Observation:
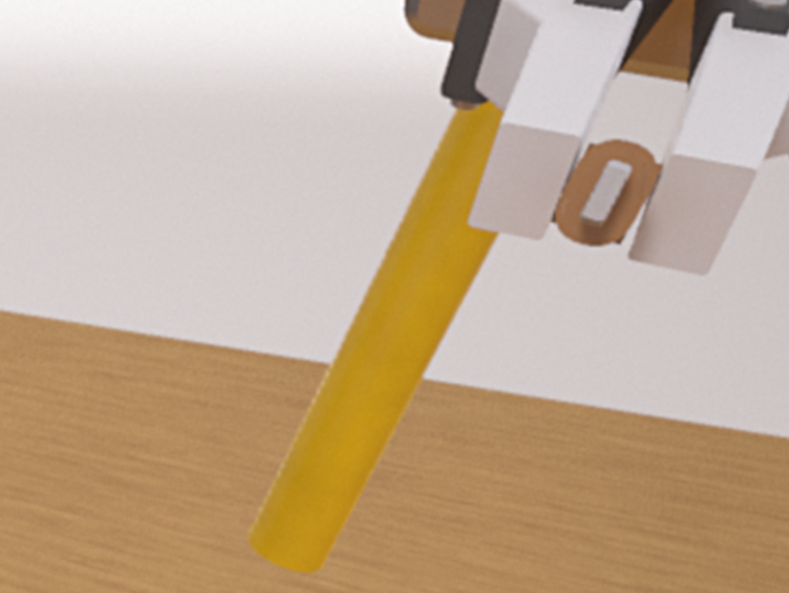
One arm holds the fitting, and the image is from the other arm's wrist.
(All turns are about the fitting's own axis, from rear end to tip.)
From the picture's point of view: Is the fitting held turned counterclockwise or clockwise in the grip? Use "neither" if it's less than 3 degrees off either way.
Clockwise
